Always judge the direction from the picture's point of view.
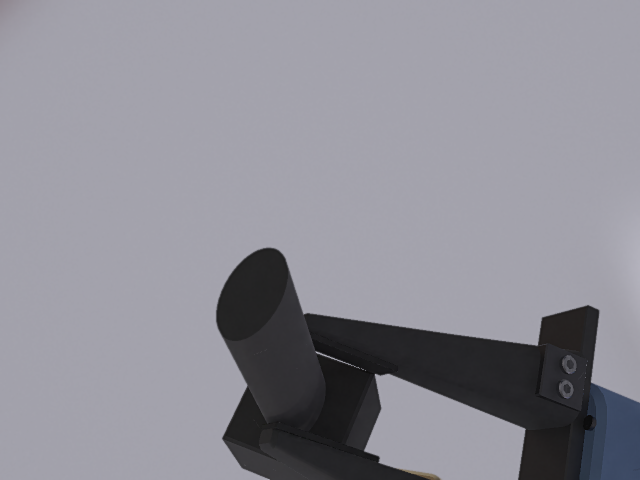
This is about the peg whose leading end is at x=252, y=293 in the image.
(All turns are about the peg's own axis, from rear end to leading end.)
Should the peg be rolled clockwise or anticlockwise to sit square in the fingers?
anticlockwise
